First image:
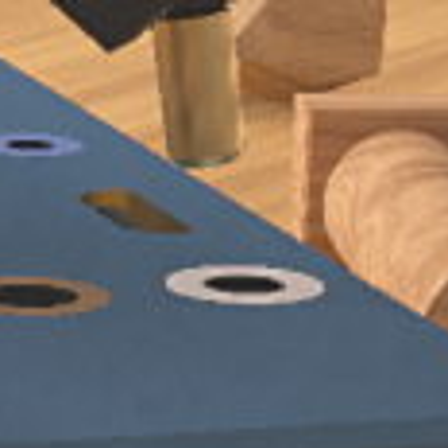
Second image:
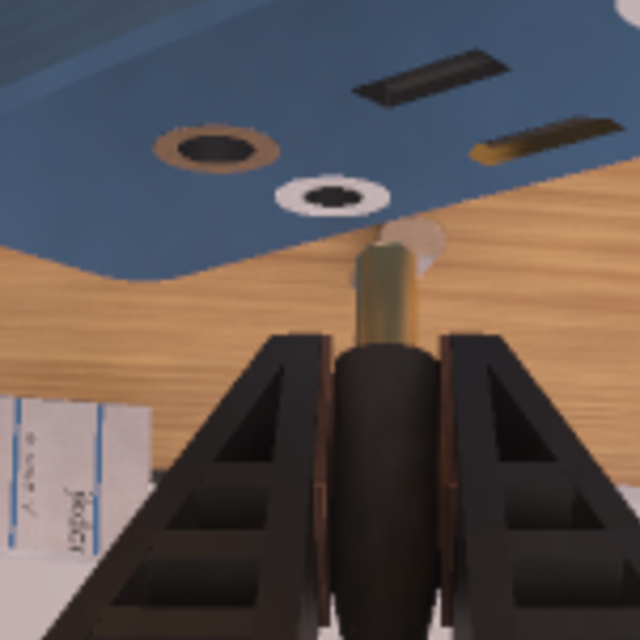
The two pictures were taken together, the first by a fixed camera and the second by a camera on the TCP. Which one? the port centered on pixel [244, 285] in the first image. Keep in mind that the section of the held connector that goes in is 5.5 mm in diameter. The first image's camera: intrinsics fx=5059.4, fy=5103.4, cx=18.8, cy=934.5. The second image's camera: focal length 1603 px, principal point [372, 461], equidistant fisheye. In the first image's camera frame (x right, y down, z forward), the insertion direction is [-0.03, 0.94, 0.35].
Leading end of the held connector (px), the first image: [208, 163]
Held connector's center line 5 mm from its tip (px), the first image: [199, 90]
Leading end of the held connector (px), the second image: [387, 251]
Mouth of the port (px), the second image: [332, 197]
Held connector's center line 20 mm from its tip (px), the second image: [385, 462]
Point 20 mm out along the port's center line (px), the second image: [330, 406]
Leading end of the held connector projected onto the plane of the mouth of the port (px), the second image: [387, 179]
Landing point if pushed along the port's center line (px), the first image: [204, 262]
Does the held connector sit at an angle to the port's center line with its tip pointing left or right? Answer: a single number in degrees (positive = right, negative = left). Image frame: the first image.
9
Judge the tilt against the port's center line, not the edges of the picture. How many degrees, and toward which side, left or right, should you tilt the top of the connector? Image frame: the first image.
9 degrees, right
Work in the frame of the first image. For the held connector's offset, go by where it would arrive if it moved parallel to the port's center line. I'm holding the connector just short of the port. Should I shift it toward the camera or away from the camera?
I should shift it toward the camera.
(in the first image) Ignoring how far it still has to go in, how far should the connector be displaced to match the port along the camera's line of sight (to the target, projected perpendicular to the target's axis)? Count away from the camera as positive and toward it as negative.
-6.2 mm
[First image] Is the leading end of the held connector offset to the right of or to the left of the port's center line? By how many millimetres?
2.8 mm left
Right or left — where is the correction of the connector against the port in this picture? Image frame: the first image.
Right
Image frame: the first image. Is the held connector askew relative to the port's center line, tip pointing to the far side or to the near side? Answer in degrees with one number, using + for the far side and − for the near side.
-3
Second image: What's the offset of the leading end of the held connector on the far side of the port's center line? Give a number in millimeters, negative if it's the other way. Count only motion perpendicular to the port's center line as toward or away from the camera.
-4.6
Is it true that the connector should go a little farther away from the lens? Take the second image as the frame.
Yes
